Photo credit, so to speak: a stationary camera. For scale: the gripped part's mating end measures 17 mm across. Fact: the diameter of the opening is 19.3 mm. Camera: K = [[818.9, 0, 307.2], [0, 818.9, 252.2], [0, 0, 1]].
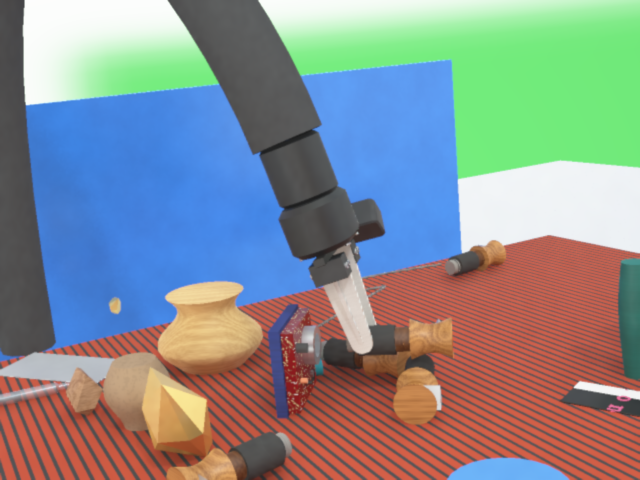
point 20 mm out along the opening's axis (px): (341, 344)
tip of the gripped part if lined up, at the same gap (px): (347, 344)
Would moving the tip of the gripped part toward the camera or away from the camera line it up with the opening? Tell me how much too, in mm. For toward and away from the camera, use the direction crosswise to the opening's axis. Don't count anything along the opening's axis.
Can't tell exactly from this view: probably between 7.0 mm toward and 9.0 mm away. I'd look again from closer, or from another side.
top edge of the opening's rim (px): (317, 333)
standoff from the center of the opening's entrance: 24.5 mm
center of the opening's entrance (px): (317, 345)
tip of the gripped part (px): (347, 341)
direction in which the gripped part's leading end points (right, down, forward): [-0.98, 0.05, 0.19]
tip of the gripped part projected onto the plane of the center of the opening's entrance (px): (318, 341)
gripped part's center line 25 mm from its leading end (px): (378, 340)
